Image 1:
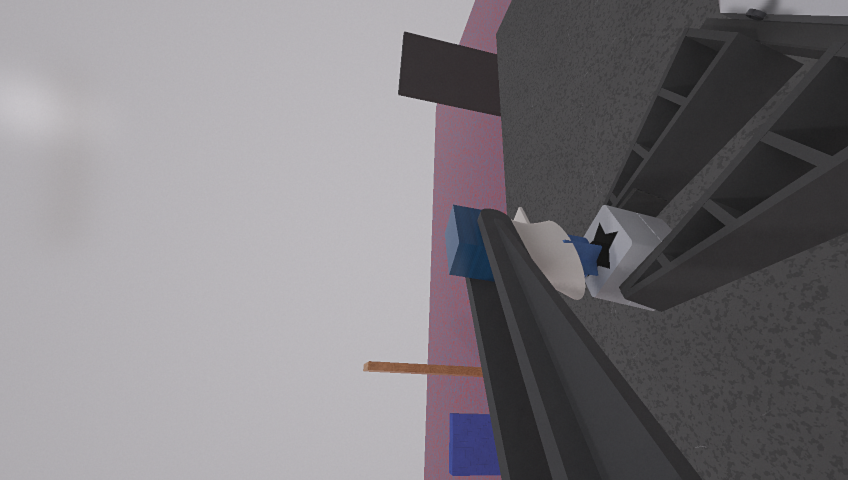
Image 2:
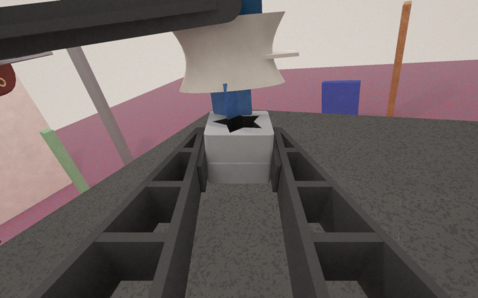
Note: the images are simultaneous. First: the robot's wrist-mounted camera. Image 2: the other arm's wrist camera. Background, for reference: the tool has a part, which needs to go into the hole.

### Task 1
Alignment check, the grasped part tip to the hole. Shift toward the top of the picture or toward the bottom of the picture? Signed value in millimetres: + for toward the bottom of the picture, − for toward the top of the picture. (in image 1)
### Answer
-5.0
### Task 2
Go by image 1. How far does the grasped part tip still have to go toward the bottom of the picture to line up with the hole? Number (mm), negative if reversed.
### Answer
-5.0
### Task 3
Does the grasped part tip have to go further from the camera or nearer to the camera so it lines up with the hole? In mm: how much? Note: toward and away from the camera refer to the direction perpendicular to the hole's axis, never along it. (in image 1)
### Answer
0.5 mm nearer
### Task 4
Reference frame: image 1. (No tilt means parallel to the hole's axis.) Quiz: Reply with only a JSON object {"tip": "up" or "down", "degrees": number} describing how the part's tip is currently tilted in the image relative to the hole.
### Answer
{"tip": "up", "degrees": 4}
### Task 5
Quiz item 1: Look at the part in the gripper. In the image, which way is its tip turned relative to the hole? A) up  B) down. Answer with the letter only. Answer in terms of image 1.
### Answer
A
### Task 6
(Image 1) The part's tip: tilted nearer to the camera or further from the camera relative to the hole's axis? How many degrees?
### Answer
3° further
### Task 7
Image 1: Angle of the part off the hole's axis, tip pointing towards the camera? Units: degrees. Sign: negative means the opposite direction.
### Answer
-3
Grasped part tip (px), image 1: [588, 260]
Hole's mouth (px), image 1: [598, 249]
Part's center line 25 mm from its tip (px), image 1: [527, 250]
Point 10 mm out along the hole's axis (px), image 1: [574, 243]
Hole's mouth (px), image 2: [239, 121]
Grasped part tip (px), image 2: [234, 112]
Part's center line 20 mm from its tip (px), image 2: [229, 65]
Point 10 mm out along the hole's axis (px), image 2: [239, 99]
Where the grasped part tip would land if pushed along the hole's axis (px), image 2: [234, 117]
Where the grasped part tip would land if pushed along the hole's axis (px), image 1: [594, 262]
